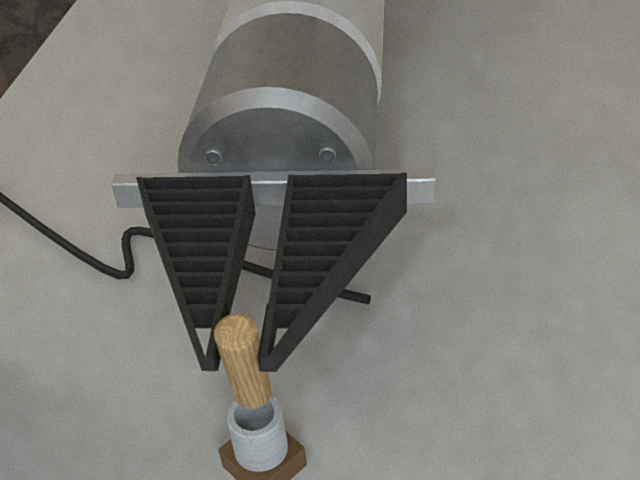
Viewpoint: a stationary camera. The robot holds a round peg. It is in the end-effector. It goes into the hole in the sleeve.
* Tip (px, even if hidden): (253, 393)
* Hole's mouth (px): (254, 413)
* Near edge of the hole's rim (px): (257, 430)
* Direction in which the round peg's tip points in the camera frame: [0.07, 0.59, 0.80]
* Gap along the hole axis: 4.4 mm
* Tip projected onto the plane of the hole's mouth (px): (255, 403)
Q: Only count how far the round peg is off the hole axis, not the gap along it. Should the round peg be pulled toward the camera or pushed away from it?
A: pulled
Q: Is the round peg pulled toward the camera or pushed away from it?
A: pushed
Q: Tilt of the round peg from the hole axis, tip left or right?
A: Right
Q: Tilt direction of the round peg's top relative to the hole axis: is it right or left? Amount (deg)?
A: 2.3 degrees left
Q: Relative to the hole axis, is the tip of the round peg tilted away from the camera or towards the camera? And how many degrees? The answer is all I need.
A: 10.8 degrees away
